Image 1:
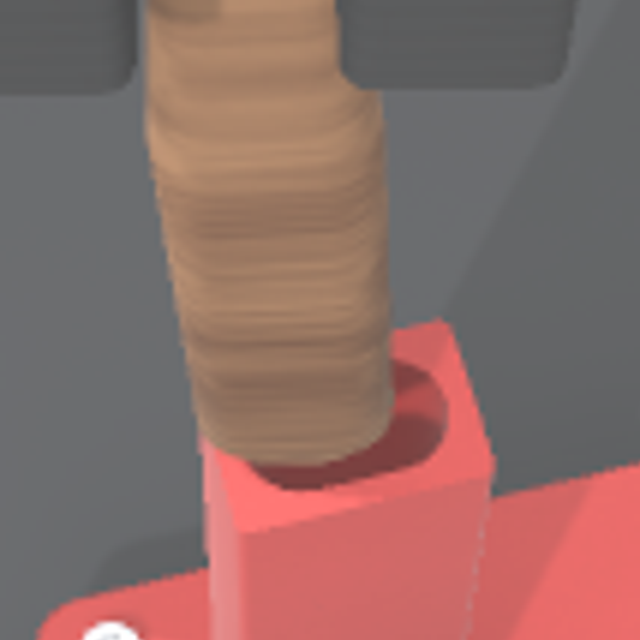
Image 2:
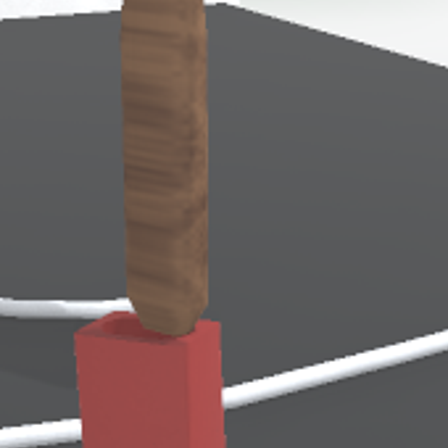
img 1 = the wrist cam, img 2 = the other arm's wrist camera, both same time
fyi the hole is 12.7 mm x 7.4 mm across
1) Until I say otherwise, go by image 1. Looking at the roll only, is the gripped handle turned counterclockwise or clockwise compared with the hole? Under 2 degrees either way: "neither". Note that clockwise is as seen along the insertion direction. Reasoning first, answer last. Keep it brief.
Across its bottom, its midline runs from (239, 437) to (354, 431)
Matched to the hole, that would run from (241, 448) to (352, 419)
So it's rolled about 13° clockwise
So: Clockwise

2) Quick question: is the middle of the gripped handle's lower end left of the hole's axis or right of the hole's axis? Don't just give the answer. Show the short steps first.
Bottom at (297, 434), hole at (345, 424)
Gap along the axis ≈ 0.3 mm
Pushed straight in, it lands at (297, 436)
Its miss has a component of 47.5 px left
Scale that way ≈ 16.64 px/mm
Offset = 47.5 / 16.64 = 2.9 mm
So: Left

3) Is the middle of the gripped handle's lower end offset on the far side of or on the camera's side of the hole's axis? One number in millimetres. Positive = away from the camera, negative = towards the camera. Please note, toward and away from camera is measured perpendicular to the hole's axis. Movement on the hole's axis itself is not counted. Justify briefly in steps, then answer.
Image 1: bottom at (297, 434), hole at (345, 424)
Image 2: bottom at (167, 327), hole at (147, 327)
Let g be the gap along the axis, d the offset away from image 1's camera, and s the offset to the right in image 1
s ≈ -2.9 mm
In image 1 it looks -0.7 mm out along the axis: 0.42 g + 0.91 d + 0.02 s = -0.7
In image 2 it looks -0.2 mm out along the axis: 0.95 g - 0.21 d + 0.22 s = -0.2
Solving: g = 0.3 mm, d = -0.8 mm
So: -0.8

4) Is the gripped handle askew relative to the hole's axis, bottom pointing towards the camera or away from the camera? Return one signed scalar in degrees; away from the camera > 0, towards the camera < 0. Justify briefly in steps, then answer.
Bottom at (297, 434)
30 mm back along its center line: (272, 195)
If it were straight, that would be at (300, 189)
The difference has a component of 5.9 px towards the camera
At about 17.22 px/mm, that's 5.9 / 17.22 = 0.3 mm
Its upper end leans asin(0.3 / 30) = 1° that way, so its bottom points away from the camera
So: 1

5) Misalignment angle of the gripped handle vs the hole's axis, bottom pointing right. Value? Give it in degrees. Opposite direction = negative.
3

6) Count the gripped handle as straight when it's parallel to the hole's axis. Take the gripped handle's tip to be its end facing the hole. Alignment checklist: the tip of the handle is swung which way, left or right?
right

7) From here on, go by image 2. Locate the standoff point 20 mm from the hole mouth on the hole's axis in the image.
(137, 174)

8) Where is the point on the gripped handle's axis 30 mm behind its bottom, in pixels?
(164, 92)

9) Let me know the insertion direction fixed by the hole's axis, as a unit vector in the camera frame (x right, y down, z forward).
[0.04, 0.95, 0.30]

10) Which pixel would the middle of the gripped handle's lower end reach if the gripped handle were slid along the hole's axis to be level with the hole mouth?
(167, 330)

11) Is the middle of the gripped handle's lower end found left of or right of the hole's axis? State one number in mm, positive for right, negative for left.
2.6

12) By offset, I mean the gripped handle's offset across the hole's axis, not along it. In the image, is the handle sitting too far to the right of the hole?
Yes

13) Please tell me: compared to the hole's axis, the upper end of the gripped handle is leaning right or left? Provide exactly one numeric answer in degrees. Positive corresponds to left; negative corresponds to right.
-2

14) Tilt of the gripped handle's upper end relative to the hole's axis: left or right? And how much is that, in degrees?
Right, 2 degrees
